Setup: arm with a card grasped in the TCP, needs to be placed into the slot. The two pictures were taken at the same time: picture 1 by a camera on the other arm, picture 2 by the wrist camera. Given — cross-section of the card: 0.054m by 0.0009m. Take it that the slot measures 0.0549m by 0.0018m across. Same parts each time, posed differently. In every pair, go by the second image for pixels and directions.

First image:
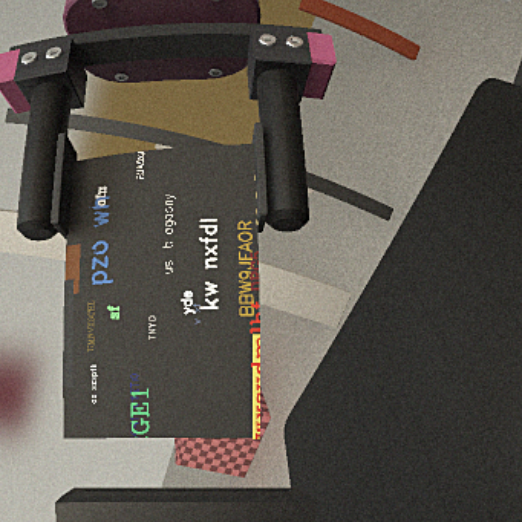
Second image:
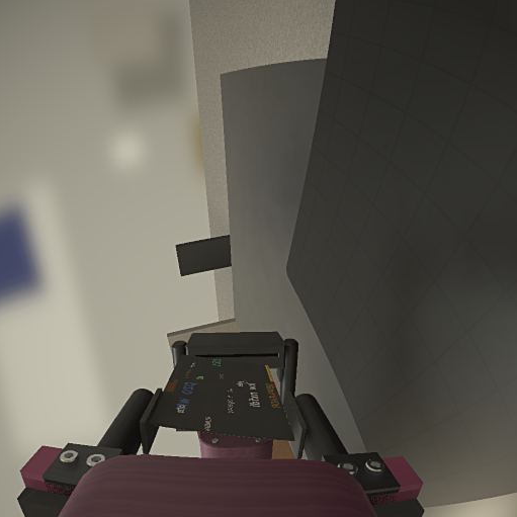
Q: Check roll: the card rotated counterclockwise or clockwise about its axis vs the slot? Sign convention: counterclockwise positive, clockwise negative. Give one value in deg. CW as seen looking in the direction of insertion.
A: -9
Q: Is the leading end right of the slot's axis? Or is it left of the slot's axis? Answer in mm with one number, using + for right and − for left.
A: -7.9

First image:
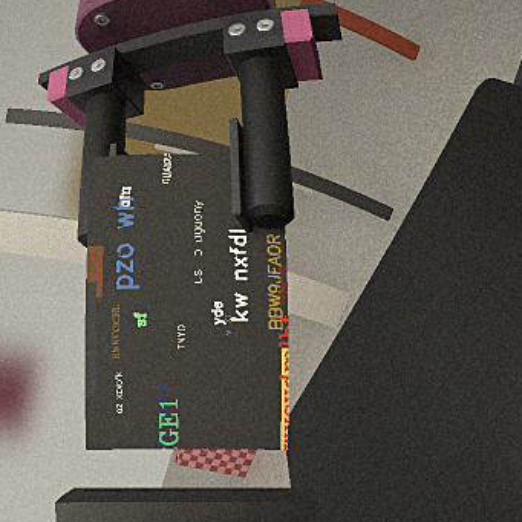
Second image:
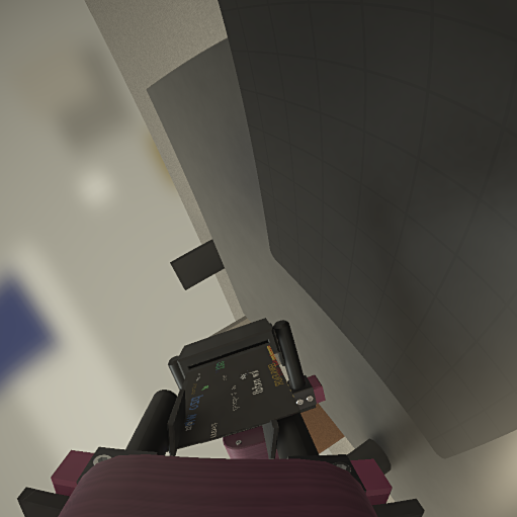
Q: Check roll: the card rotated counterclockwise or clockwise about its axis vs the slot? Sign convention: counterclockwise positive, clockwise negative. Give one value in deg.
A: 0
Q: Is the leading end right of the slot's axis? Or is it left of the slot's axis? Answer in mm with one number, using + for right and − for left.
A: -0.2

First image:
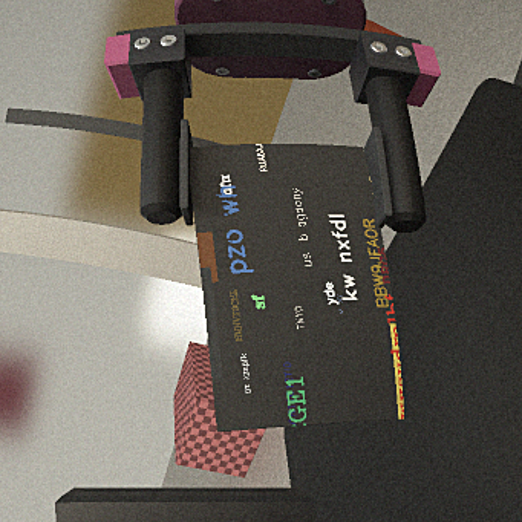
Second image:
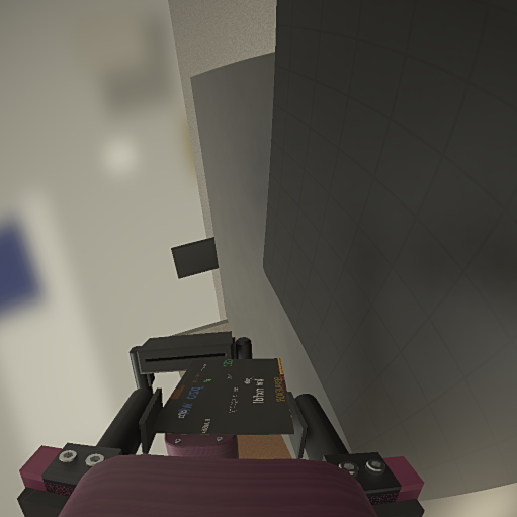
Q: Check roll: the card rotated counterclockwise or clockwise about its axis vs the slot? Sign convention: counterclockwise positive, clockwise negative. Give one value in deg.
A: -2
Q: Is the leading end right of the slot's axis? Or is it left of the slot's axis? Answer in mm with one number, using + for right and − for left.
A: 33.0
